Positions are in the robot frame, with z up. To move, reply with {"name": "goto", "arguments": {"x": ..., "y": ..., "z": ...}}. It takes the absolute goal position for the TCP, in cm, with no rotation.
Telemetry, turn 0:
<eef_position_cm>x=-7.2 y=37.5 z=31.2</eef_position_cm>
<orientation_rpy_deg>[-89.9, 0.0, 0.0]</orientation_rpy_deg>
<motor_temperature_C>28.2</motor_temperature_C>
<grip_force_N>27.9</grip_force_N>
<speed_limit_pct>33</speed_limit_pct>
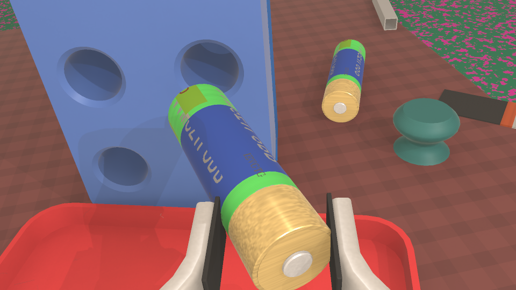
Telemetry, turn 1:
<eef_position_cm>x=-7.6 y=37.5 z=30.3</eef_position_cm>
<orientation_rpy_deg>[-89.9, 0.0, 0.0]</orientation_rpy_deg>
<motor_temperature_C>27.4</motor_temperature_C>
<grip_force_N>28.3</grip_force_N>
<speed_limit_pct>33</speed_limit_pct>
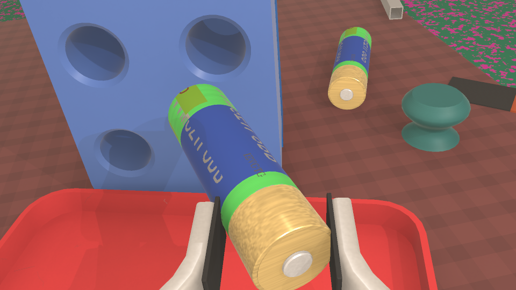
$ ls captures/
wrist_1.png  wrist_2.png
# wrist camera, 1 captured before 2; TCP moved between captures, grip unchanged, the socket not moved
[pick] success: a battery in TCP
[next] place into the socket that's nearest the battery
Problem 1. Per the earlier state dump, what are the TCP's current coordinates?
x=-7.6 y=37.5 z=30.3

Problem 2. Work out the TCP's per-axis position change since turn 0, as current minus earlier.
x=-0.4 y=0.0 z=-0.9
